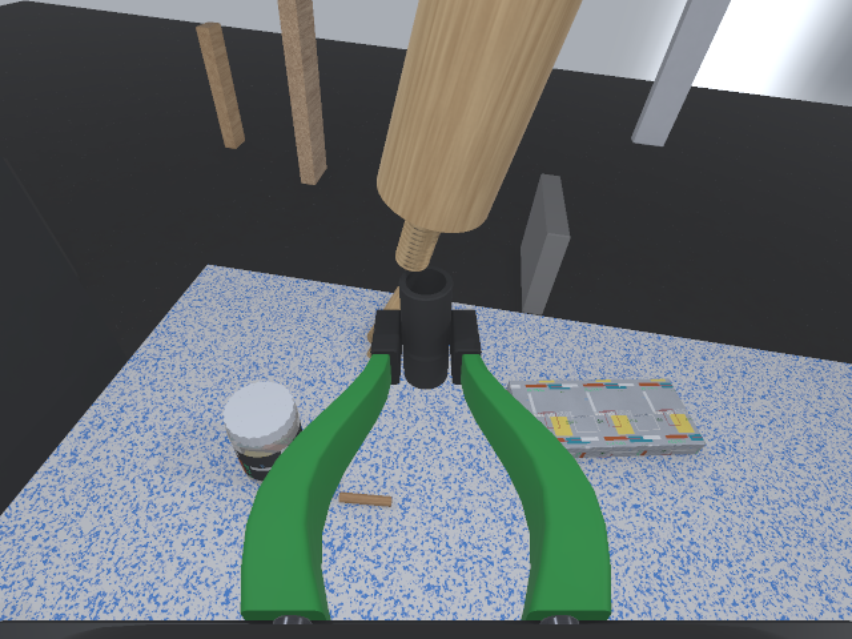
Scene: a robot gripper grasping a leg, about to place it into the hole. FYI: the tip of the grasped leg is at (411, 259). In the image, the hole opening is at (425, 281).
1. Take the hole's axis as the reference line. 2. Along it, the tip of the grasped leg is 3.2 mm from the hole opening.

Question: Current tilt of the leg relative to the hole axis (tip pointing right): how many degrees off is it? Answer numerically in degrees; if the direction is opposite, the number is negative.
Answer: -15

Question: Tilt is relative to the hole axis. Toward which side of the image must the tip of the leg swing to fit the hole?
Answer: Right

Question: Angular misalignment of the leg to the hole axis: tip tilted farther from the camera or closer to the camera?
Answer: farther

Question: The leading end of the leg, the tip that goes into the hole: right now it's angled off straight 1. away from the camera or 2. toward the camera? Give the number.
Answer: 1

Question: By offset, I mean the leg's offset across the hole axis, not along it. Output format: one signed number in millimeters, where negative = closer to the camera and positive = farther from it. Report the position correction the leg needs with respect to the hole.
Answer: -5.7

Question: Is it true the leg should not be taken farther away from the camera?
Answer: Yes
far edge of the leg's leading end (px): (412, 248)
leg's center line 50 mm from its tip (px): (472, 78)
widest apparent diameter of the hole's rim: 41 px
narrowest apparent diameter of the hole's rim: 26 px
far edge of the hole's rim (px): (425, 268)
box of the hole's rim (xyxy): [405, 268, 446, 294]
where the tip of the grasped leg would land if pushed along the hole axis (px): (411, 268)
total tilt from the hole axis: 16°
